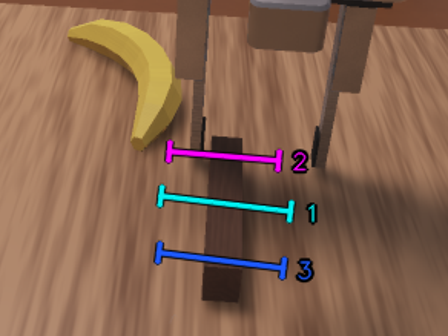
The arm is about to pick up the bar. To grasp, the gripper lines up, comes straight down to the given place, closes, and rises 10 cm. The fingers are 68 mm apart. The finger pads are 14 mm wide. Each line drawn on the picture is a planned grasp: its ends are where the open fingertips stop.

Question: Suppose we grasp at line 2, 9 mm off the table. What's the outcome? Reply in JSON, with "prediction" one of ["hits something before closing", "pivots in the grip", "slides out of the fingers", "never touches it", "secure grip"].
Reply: {"prediction": "secure grip"}
